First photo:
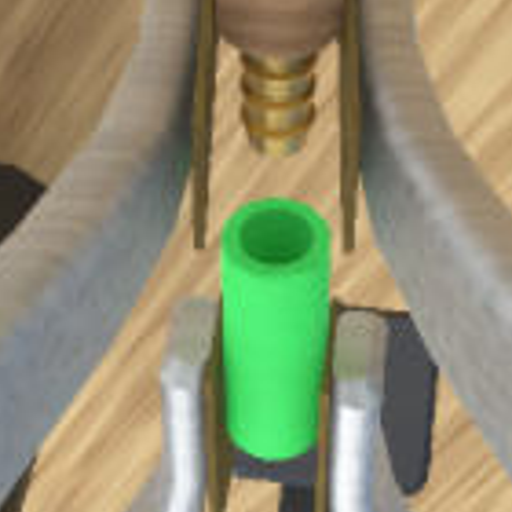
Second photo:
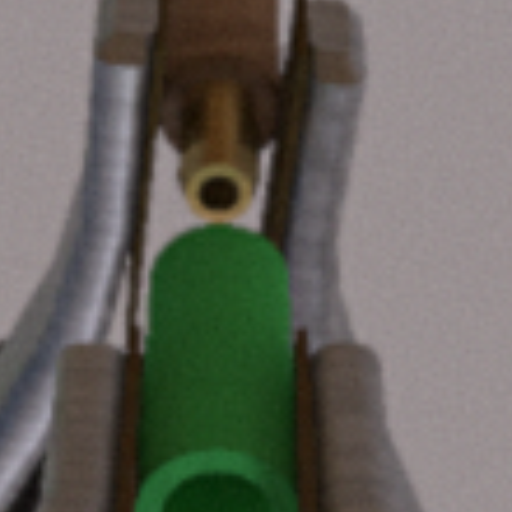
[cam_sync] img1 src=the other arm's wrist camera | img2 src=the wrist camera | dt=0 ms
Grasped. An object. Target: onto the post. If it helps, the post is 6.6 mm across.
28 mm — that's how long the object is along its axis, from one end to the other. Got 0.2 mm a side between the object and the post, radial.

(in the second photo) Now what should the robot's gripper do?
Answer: It's lined up and straight, so push it straight on.
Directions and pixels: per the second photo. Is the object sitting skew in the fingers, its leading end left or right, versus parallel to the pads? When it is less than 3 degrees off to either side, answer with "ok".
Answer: ok
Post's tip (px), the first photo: [277, 136]
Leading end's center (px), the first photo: [276, 236]
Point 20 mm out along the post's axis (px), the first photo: [276, 284]
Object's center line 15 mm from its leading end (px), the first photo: [275, 337]
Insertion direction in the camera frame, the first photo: [-0.02, -0.74, -0.67]
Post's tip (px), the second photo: [219, 194]
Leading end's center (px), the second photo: [218, 282]
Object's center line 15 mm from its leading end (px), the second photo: [217, 398]
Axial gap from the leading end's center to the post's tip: 13.1 mm
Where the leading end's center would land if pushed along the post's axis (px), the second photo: [219, 194]
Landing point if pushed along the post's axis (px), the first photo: [277, 136]
